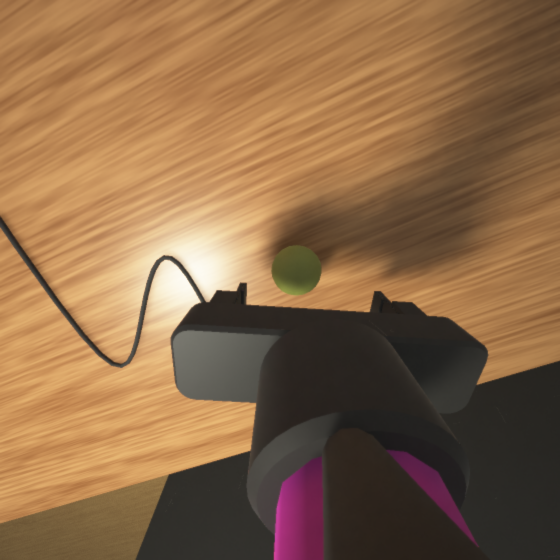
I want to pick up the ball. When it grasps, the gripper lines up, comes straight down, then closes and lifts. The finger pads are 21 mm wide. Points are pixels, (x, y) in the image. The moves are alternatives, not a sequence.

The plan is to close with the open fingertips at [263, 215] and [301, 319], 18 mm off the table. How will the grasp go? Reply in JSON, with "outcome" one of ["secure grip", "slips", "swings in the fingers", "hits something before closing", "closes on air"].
{"outcome": "secure grip"}

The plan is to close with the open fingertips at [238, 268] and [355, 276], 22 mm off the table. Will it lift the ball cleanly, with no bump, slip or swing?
Yes

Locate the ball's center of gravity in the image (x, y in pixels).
[296, 270]

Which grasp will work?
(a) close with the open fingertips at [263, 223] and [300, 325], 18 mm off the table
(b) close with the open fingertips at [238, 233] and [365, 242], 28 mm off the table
(a)

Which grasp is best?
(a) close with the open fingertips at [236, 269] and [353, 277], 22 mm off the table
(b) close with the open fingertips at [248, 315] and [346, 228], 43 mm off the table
(a)

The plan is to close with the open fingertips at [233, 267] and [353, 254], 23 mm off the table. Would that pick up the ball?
Yes

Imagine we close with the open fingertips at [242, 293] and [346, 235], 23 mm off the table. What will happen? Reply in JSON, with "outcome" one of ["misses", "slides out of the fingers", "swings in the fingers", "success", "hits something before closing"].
{"outcome": "success"}
